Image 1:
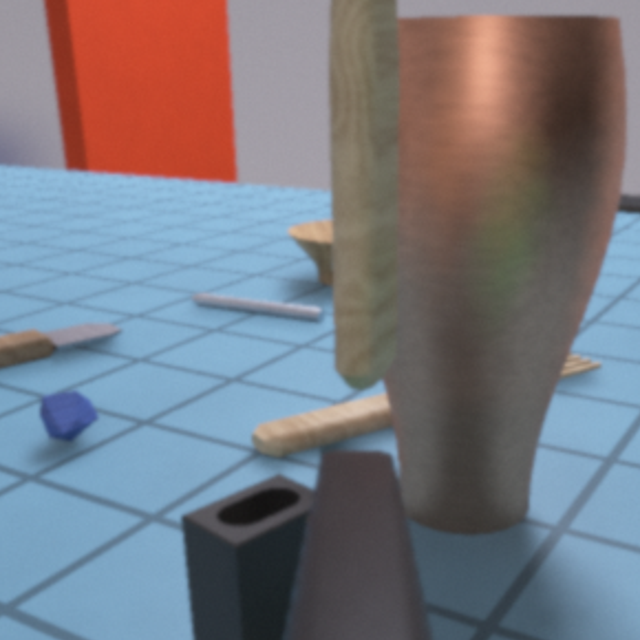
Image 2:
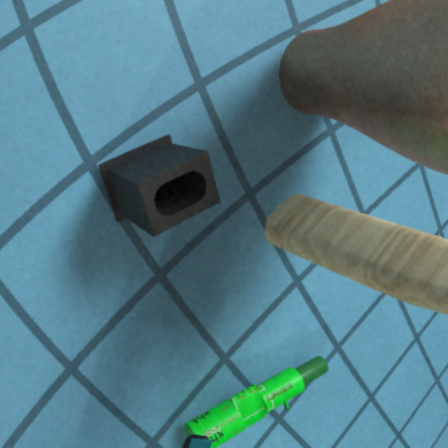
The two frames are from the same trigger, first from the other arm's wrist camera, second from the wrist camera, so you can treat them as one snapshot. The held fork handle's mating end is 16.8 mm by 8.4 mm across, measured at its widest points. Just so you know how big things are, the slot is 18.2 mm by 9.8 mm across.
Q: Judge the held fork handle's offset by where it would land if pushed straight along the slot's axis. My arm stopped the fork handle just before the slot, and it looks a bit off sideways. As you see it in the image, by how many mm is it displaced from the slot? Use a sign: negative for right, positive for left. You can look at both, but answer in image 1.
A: -21.2 mm
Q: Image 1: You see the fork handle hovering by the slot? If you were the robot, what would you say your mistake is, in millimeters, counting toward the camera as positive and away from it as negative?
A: -4.5 mm
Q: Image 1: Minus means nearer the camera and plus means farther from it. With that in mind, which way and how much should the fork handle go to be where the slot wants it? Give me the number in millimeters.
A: -4.5 mm
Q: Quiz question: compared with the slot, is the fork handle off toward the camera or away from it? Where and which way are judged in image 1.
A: Away from it
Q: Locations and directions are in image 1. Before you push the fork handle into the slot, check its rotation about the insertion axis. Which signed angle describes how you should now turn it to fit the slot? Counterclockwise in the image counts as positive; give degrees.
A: -21.0°
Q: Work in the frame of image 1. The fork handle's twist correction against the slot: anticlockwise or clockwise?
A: The twist correction is clockwise.
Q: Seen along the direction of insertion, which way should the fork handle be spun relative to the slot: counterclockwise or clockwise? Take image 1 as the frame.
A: It should be spun clockwise.
